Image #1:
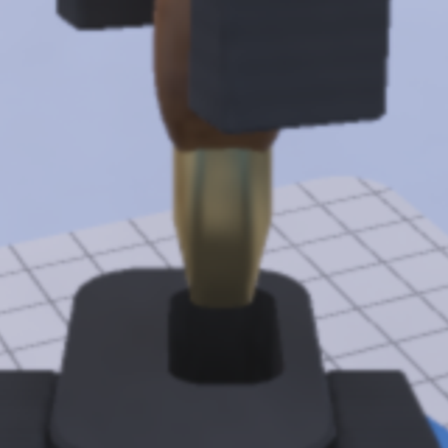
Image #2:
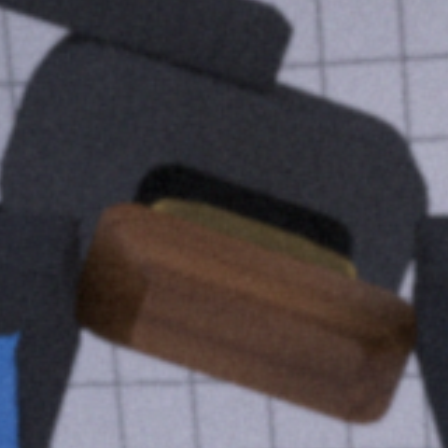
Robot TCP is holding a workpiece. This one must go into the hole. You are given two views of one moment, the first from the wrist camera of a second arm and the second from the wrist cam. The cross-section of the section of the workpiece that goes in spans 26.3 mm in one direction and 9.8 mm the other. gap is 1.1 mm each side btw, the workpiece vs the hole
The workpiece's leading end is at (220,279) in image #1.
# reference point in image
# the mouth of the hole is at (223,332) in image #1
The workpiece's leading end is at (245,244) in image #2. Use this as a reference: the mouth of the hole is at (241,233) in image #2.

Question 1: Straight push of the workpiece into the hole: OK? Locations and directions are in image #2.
Yes. It's lined up and straight, so slide it straight in.
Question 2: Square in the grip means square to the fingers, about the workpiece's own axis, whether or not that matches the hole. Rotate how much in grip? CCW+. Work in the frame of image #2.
+19°
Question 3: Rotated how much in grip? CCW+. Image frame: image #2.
-19°
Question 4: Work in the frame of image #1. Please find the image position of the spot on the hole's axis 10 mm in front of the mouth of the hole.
(224,243)
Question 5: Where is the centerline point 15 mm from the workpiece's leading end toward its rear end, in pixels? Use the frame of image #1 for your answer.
(220,142)
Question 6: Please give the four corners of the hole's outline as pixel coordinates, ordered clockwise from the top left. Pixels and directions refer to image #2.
(149,152), (364,227), (331,312), (118,240)
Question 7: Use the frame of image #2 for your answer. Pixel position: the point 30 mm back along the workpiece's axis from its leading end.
(246,320)
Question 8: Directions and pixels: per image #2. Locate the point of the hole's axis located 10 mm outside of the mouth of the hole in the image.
(241,255)
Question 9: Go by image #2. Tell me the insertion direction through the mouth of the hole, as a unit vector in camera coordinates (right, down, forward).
[0.00, -0.25, 0.97]
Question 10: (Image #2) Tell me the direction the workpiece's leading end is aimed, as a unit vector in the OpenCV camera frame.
[-0.01, -0.25, 0.97]
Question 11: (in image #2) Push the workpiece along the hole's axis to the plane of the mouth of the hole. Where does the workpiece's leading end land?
(245,232)
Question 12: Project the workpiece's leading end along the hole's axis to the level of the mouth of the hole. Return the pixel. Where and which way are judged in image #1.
(220,330)
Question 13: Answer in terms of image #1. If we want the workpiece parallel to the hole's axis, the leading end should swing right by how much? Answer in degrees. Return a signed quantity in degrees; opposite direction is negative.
0
